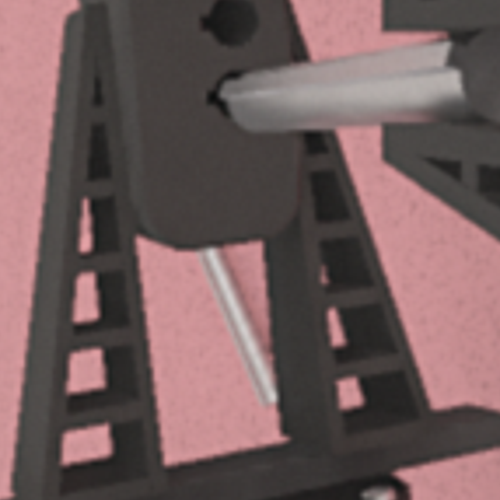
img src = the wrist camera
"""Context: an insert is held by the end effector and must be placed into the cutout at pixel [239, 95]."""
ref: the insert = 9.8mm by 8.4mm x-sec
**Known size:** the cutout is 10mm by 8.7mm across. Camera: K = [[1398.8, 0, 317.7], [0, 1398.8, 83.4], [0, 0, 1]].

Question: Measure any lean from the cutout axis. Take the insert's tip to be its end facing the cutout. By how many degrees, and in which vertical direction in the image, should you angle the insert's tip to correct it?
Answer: 2.4° up

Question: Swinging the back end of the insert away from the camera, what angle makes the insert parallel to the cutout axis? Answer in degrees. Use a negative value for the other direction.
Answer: 6.4

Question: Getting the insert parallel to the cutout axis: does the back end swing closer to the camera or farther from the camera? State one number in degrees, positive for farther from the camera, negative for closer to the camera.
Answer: 6.4

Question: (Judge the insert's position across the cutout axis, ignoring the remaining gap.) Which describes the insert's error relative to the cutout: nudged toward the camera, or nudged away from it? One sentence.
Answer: It's nudged toward the camera.

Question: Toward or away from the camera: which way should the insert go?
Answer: Away from the camera

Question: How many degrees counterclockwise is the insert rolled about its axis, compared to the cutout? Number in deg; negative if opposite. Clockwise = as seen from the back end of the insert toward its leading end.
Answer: -23.6

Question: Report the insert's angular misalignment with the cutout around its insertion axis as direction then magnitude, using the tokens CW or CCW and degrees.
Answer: CW 23.6
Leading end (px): [257, 101]
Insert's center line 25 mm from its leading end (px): [309, 96]
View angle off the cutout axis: 20.7 degrees
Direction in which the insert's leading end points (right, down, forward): [-0.30, 0.04, 0.95]
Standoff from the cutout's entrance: 27 mm
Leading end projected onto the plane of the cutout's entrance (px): [195, 99]
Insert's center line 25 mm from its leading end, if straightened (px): [329, 105]
